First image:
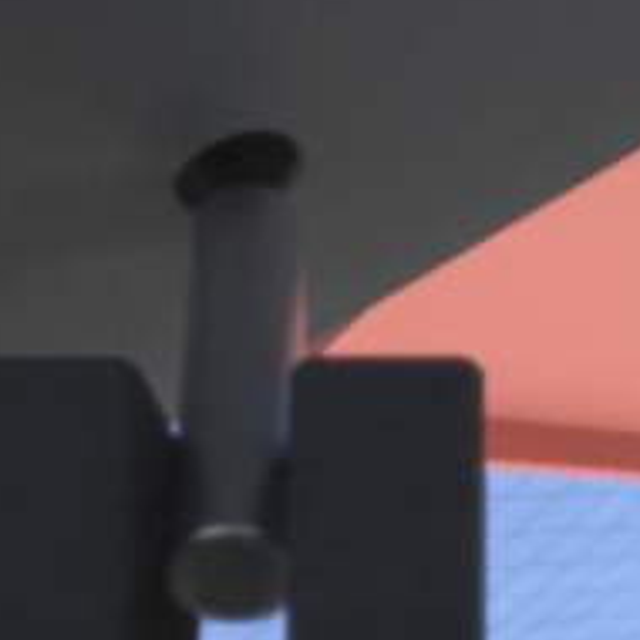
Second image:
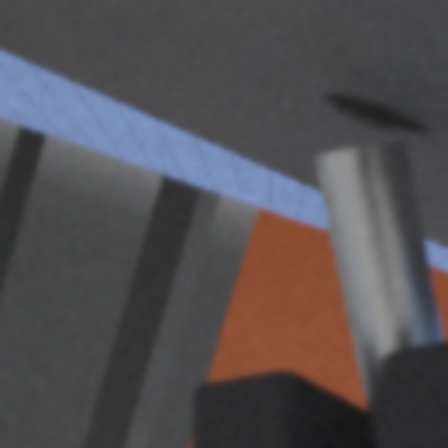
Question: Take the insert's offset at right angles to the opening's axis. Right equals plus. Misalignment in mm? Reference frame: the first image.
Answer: -0.7 mm
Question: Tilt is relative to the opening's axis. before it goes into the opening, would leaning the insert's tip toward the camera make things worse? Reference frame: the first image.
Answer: no
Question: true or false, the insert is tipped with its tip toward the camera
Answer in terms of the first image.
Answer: false
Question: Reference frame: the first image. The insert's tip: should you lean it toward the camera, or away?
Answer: toward
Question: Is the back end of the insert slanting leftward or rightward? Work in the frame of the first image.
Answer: It slants leftward.
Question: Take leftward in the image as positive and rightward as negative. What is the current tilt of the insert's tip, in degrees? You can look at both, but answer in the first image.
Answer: -14°
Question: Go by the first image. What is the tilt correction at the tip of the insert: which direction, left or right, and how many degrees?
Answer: Left, 14°
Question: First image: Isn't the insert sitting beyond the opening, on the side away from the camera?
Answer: Yes
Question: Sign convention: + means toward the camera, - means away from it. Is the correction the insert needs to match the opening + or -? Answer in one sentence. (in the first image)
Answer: The correction is +.
